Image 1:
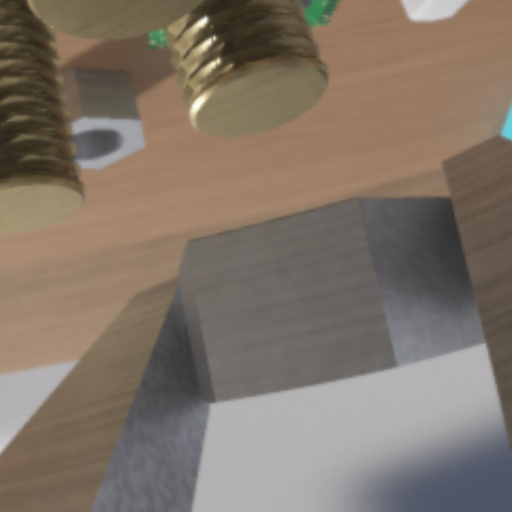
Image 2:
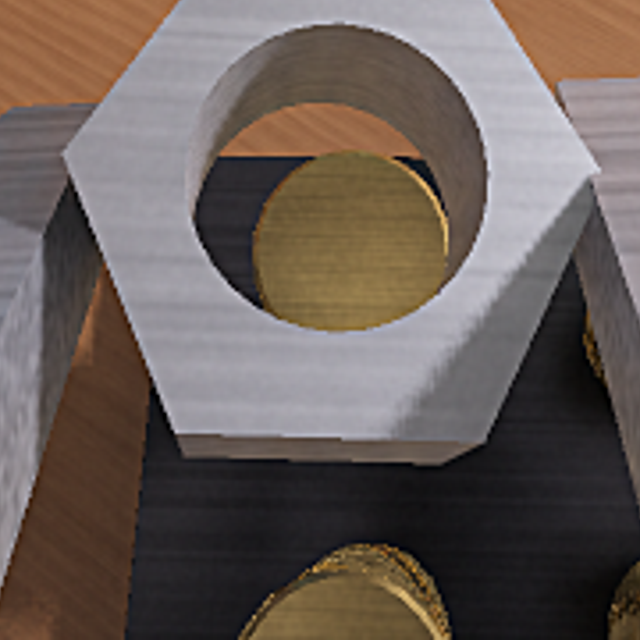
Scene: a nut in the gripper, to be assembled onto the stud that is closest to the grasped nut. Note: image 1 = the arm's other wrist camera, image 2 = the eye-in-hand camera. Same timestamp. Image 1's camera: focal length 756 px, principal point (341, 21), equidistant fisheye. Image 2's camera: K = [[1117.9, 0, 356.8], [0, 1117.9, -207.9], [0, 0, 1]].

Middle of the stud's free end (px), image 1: (261, 104)
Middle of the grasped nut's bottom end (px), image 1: (314, 237)
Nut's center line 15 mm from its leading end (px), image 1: (342, 359)
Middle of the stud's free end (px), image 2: (351, 249)
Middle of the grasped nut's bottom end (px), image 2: (321, 228)
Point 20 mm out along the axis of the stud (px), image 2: (339, 202)
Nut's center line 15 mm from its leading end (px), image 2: (336, 174)
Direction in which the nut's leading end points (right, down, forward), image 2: [-0.09, 0.57, 0.82]
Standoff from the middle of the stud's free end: 20 mm
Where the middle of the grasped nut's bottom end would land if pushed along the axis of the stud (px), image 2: (336, 271)
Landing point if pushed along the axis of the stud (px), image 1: (265, 95)

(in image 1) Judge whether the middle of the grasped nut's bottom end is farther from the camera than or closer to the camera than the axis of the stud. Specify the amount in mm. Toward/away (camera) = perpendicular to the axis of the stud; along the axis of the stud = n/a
Closer, 2 mm

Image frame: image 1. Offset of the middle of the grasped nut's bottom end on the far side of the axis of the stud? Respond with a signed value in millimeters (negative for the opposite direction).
-2

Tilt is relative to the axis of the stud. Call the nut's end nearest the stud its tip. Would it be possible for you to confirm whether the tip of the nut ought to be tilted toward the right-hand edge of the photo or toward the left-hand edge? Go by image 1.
It ought to be tilted toward the left-hand edge.

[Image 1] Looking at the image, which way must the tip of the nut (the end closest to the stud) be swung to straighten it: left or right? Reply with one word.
left

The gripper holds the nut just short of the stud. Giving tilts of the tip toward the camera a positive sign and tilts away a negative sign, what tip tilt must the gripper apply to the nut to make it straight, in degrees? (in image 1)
-4°

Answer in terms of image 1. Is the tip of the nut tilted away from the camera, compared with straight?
No

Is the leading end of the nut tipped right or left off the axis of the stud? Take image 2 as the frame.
Left

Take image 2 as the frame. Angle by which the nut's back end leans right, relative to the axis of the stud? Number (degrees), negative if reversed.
+8

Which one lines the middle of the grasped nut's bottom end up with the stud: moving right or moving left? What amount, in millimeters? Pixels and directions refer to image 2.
Right, 1 mm
